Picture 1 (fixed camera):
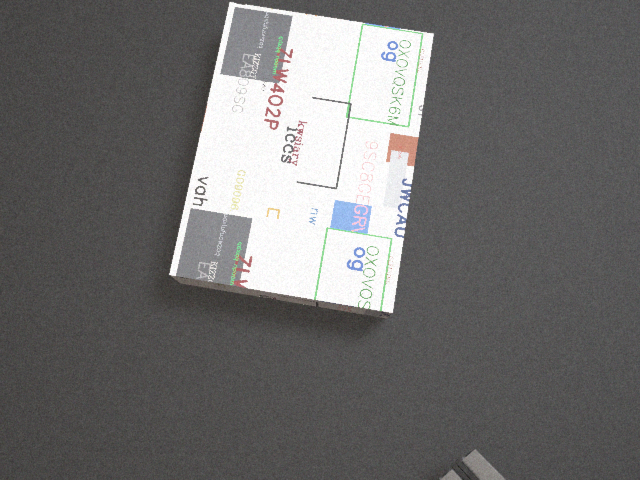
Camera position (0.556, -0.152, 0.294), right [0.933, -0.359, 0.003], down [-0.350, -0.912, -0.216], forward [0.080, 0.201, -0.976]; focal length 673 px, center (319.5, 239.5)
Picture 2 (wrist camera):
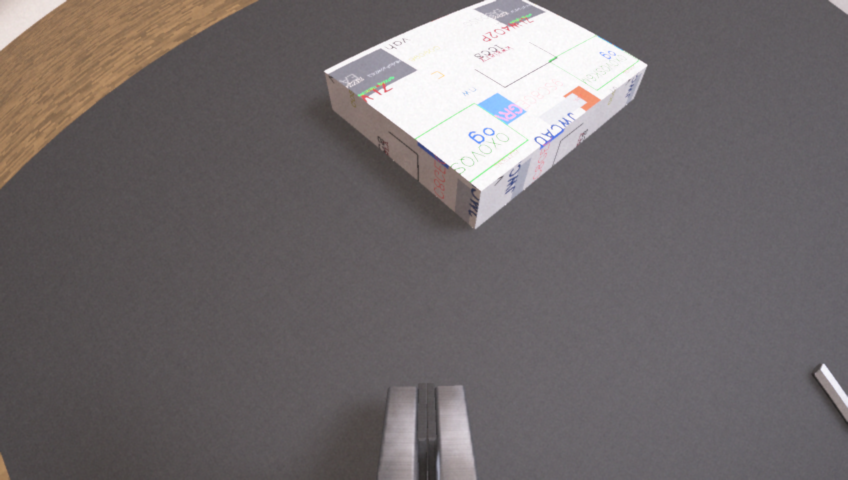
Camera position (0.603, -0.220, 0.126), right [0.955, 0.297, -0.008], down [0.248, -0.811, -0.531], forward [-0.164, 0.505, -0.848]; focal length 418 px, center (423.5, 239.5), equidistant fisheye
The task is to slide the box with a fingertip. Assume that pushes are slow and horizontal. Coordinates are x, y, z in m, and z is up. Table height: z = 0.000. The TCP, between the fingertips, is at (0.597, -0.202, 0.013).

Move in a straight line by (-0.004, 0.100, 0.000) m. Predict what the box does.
It slides along with almost no turn.

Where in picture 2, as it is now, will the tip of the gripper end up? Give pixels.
(493, 142)
